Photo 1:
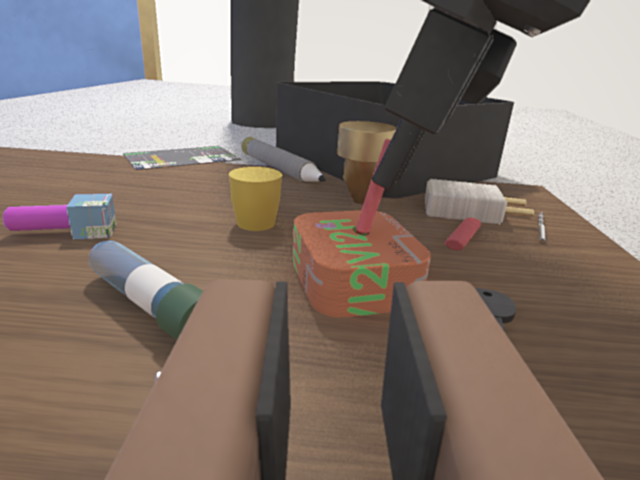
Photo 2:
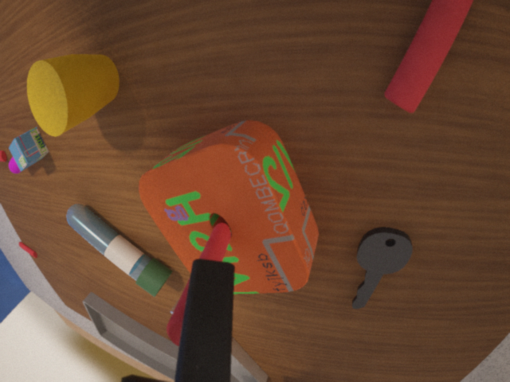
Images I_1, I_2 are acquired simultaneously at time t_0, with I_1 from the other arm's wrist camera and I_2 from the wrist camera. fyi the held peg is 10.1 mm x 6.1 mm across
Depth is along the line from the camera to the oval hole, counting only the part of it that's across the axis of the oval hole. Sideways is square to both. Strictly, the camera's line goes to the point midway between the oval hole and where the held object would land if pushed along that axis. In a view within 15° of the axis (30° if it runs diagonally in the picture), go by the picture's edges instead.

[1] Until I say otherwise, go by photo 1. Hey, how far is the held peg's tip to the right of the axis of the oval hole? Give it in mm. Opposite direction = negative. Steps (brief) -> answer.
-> Tip at [362, 230], oval hole at [360, 230]
Gap along the axis ≈ 1.2 mm
Pushed straight in, it lands at [362, 233]
Its miss has a component of 1.5 px right
Scale that way ≈ 2.27 px/mm
Offset = 1.5 / 2.27 = 0.7 mm
Answer: 0.7

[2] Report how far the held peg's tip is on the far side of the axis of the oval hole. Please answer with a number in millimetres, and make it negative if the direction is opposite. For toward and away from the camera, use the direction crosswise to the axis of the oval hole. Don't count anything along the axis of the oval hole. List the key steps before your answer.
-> Photo 1: tip at [362, 230], oval hole at [360, 230]
Photo 2: tip at [221, 235], oval hole at [220, 226]
Let g be the gap along the axis, d the offset away from photo 1's camera, and s the offset to the right in photo 1
s ≈ 0.7 mm
In photo 1 it looks 0.1 mm out along the axis: 0.92 g + 0.39 d = 0.1
In photo 2 it looks 2.1 mm out along the axis: 0.73 g - 0.58 d - 0.37 s = 2.1
Solving: g = 1.2 mm, d = -2.6 mm
Answer: -2.6

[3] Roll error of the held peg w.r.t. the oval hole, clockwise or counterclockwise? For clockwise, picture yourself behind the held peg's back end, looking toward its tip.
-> clockwise

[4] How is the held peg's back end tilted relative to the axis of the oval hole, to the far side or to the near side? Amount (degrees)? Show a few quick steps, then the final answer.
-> Tip at [362, 230]
20 mm back along its center line: [376, 187]
If it were straight, that would be at [366, 187]
The difference has a component of 2.4 px to the far side
At about 0.71 px/mm, that's 2.4 / 0.71 = 3.4 mm
Its back end leans asin(3.4 / 20) = 10° that way, so its tip points to the near side
Answer: 10° to the far side

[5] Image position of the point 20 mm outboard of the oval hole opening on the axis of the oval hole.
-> [365, 187]

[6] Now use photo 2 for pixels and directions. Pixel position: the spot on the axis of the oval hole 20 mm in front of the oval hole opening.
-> [189, 271]

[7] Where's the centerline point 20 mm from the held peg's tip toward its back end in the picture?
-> [204, 274]

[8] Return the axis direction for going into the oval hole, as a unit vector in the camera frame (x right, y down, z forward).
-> [0.33, -0.50, 0.80]

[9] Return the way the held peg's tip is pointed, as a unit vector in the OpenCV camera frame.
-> [0.13, -0.36, 0.92]

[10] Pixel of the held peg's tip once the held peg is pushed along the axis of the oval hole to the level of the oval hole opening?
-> [222, 233]

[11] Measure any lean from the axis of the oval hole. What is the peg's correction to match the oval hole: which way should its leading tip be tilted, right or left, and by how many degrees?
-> Right, 5 degrees

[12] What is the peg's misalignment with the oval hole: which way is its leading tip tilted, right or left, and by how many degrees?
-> Left, 5 degrees
